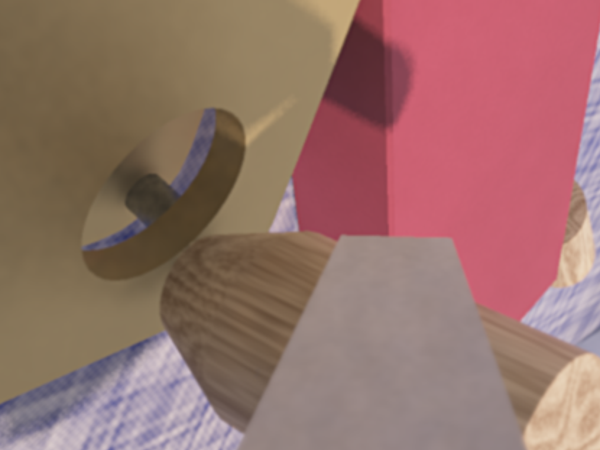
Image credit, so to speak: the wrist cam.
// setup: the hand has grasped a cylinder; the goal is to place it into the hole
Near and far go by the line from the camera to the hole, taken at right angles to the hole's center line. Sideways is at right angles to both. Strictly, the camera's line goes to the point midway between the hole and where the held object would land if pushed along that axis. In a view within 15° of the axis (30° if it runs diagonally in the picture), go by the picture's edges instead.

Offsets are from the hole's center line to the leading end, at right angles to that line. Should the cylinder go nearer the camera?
Yes

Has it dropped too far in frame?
Yes

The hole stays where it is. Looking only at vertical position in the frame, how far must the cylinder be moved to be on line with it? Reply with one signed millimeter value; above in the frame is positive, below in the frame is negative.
+4.0 mm

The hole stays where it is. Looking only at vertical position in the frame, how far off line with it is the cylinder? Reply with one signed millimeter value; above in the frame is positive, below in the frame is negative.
-4.0 mm

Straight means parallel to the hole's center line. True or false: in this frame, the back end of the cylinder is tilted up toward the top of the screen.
True

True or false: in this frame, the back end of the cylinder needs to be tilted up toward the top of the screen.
False

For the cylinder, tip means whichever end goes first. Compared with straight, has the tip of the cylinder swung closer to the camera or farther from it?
farther

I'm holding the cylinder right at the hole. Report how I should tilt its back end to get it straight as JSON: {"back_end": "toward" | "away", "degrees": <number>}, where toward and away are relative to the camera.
{"back_end": "away", "degrees": 13}
